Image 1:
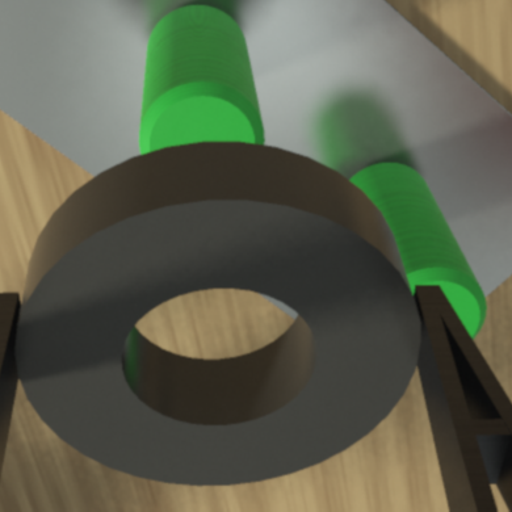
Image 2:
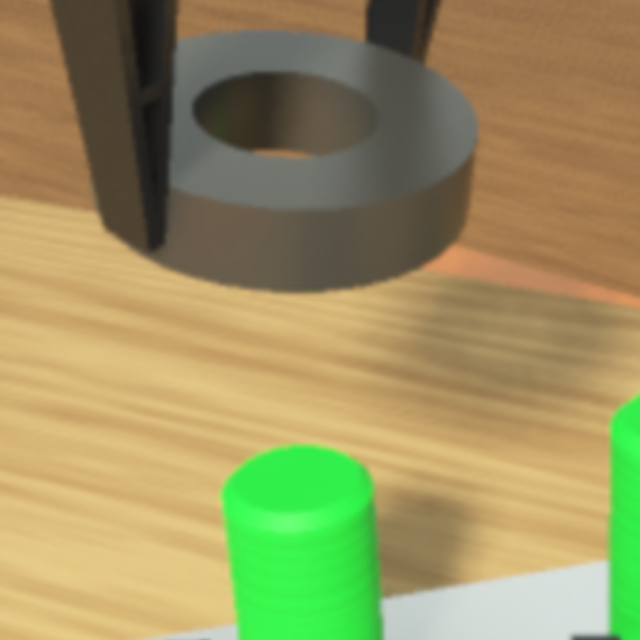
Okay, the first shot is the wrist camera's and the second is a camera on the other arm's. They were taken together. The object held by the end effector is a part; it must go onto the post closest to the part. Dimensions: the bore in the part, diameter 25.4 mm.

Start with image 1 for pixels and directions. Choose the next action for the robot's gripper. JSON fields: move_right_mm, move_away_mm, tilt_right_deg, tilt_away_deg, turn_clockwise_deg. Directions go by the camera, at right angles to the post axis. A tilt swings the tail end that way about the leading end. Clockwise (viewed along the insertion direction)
{"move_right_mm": -0.6, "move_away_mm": -1.7, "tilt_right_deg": 0, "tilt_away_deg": -9, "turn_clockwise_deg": 0}
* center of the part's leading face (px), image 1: (214, 295)
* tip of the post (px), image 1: (202, 145)
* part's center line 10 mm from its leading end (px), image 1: (218, 347)
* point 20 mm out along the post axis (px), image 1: (205, 195)
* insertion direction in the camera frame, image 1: [-0.03, -0.46, 0.88]
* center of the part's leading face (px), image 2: (281, 193)
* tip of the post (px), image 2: (296, 478)
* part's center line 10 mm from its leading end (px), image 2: (284, 129)
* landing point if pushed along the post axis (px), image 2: (307, 479)
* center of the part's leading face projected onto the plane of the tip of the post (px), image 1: (206, 153)
